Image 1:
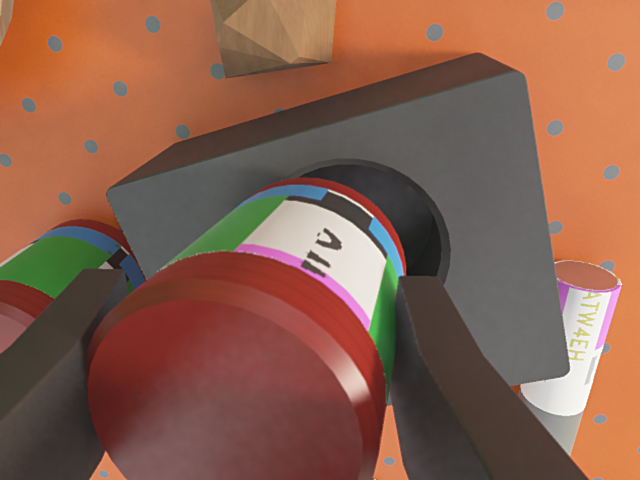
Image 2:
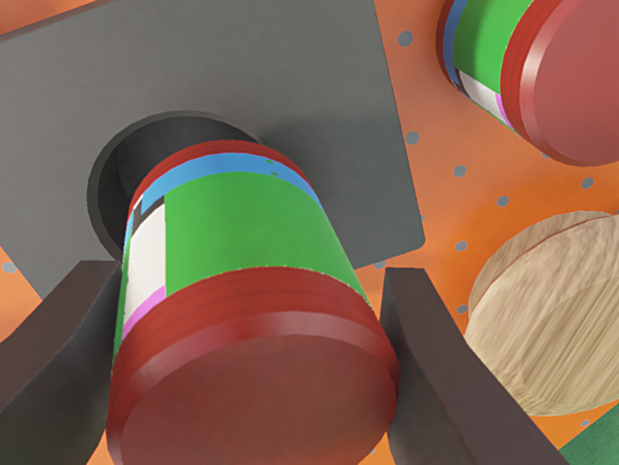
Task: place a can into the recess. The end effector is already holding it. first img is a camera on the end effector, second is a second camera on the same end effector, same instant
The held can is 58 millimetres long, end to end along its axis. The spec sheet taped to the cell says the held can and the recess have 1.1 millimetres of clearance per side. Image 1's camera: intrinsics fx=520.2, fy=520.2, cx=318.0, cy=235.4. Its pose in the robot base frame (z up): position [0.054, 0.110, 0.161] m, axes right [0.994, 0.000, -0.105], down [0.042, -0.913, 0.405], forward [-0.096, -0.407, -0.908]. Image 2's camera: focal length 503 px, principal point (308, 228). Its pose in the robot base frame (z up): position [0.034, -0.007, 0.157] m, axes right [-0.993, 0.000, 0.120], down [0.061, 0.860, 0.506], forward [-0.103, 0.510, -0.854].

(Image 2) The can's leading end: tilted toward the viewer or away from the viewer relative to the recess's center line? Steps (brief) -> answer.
If it were straight, the can would be seen about 30° from end-on
It's seen about 33° from end-on
Its tail end leans 33 - 30 = 3° away from the viewer, so its leading end points toward the viewer
Final answer: toward
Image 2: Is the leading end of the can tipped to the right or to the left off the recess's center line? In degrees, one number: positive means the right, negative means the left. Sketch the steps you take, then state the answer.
Leading end at (226, 222)
50 mm back along its center line: (258, 392)
If it were straight, that would be at (219, 384)
The difference has a component of 39.9 px to the right
At about 6.44 px/mm, that's 39.9 / 6.44 = 6.2 mm
Its tail end leans asin(6.2 / 50) = 7° that way, so its leading end points to the left
Final answer: -7
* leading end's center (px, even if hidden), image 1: (313, 265)
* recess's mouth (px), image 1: (347, 256)
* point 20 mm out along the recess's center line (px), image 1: (342, 298)
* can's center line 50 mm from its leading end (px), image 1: (237, 396)
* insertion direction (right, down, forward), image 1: [0.10, -0.41, 0.91]
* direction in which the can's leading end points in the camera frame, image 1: [0.22, -0.34, 0.91]
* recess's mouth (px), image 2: (194, 210)
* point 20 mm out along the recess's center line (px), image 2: (187, 254)
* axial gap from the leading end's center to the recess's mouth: 6.5 mm
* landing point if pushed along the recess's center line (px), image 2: (226, 210)
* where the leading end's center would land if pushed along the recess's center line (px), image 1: (316, 253)
